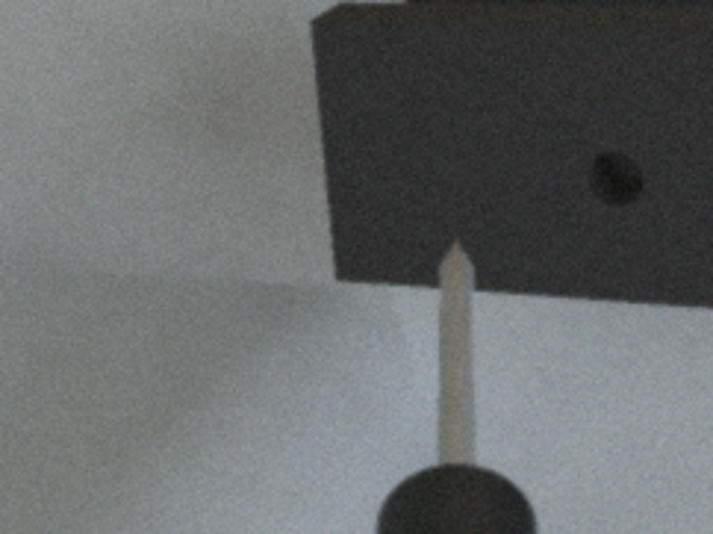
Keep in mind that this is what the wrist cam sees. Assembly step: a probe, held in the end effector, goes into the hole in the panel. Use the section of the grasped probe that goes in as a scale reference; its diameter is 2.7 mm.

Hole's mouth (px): [615, 179]
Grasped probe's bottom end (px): [456, 244]
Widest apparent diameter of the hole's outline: 58 px
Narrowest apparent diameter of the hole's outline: 51 px
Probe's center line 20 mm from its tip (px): [456, 389]
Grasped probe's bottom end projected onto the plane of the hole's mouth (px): [526, 171]
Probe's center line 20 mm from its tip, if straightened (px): [358, 346]
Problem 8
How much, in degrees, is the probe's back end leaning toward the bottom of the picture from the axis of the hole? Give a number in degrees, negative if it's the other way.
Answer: 8.0
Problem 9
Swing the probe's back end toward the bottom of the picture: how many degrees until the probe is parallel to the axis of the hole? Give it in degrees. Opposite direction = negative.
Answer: -8.0
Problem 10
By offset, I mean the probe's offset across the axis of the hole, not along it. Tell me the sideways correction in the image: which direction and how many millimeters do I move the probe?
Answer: Right, 8 mm
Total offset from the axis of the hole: 8 mm
